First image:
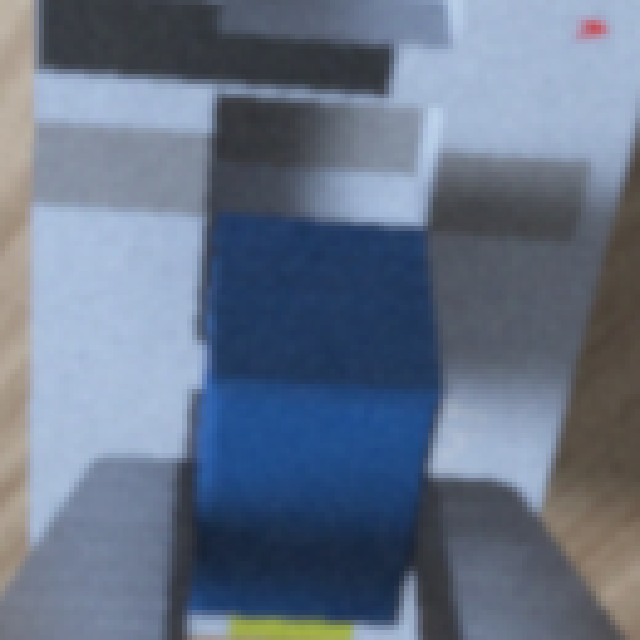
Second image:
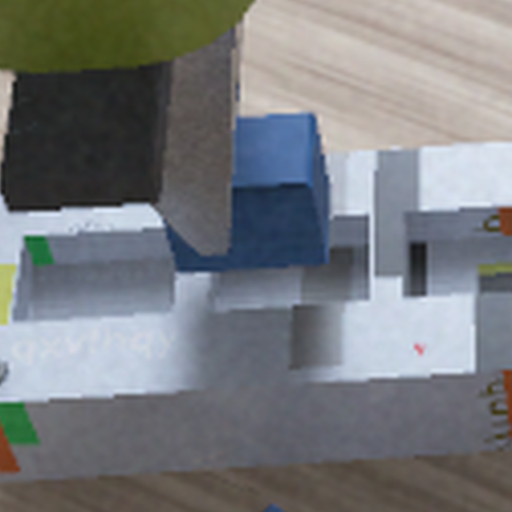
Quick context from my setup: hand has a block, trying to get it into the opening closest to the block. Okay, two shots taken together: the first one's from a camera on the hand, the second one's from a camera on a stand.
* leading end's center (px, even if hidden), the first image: [306, 329]
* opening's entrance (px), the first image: [312, 231]
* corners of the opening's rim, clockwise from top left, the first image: [213, 91], [444, 109], [401, 356], [193, 342]
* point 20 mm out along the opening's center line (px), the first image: [317, 397]
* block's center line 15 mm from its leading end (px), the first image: [308, 464]
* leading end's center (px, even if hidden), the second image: [256, 233]
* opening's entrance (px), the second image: [289, 261]
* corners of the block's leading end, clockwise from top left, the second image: [190, 204], [326, 195], [324, 264], [184, 273]
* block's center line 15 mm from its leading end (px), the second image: [241, 173]
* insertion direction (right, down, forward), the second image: [0.04, 0.62, 0.78]
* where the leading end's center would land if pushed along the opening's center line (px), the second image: [263, 262]
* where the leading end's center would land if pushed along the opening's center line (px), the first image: [304, 271]
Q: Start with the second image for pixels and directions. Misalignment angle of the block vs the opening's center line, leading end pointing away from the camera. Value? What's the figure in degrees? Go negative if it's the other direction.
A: 0
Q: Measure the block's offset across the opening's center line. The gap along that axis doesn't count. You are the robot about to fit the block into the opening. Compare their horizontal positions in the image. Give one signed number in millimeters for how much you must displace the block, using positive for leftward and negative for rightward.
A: -4.2 mm
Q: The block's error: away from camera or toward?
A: Away from the camera.
